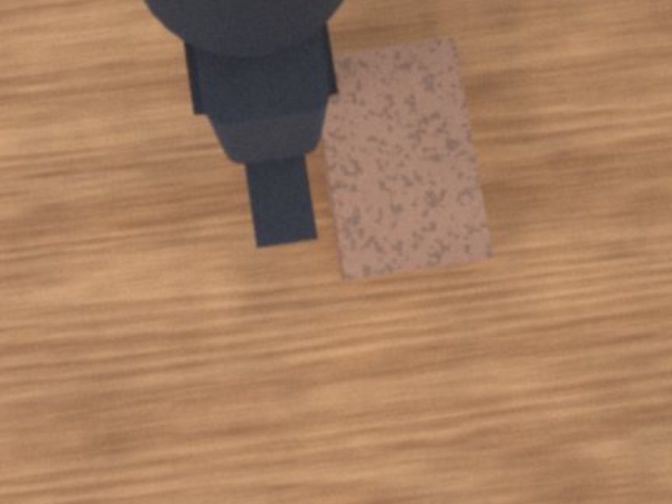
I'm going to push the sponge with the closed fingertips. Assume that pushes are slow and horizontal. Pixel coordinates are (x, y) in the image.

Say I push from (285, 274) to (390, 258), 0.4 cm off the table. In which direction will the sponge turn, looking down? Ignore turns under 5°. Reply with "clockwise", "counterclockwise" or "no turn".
counterclockwise
